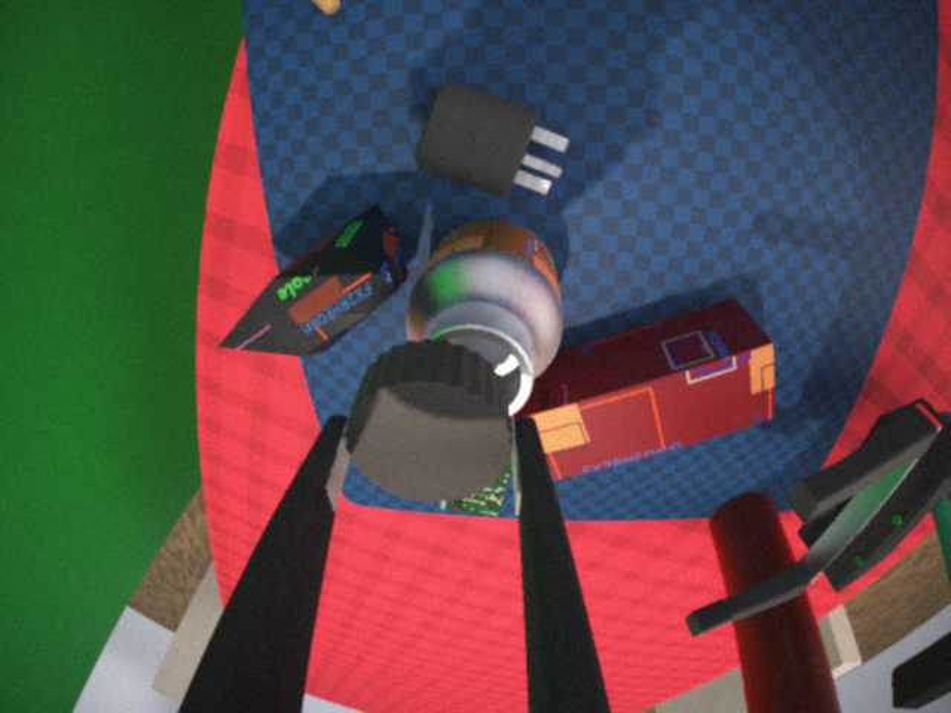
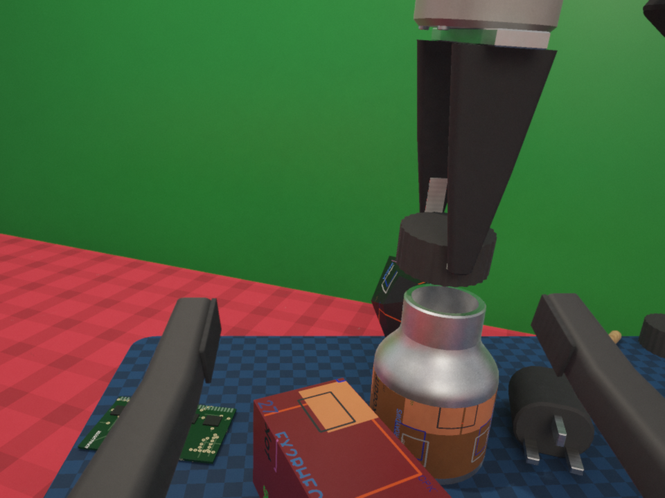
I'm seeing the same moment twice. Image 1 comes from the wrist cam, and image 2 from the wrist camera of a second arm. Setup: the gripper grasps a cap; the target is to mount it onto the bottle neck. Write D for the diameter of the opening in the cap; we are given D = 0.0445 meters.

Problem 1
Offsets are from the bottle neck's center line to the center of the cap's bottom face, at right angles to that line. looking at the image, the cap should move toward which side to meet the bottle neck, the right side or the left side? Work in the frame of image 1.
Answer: the right side
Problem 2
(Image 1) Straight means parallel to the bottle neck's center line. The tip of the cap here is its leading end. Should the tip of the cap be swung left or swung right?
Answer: It should be swung right.
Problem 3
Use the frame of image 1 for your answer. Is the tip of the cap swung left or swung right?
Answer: It's swung left.
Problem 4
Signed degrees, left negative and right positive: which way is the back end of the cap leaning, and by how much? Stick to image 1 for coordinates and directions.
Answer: +6.1°
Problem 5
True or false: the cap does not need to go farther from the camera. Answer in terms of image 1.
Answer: True
